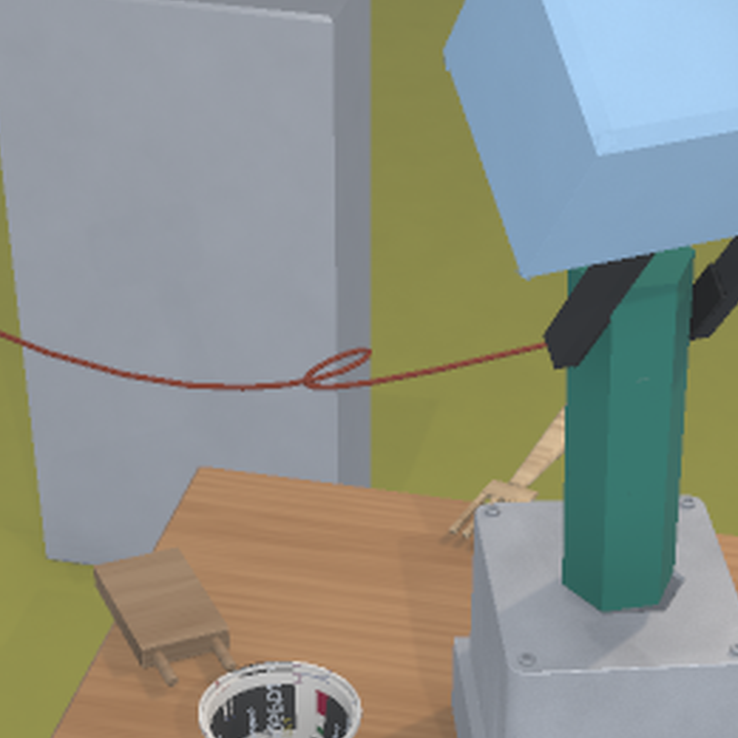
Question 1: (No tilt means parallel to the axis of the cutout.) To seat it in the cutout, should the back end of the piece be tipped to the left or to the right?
right
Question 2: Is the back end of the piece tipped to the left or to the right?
left
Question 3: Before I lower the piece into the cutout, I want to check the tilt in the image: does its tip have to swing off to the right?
No
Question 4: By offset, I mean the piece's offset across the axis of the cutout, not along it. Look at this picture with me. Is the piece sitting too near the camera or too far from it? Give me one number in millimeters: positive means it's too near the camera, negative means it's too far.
+6 mm
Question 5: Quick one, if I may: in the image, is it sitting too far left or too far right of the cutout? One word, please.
left
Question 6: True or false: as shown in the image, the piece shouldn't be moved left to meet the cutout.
True
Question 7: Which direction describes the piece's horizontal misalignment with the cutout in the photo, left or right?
Left
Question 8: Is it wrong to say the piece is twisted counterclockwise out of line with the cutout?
No
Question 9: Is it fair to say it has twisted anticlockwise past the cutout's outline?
Yes
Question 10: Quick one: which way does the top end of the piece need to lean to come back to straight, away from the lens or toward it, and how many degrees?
Away from the lens, 5°
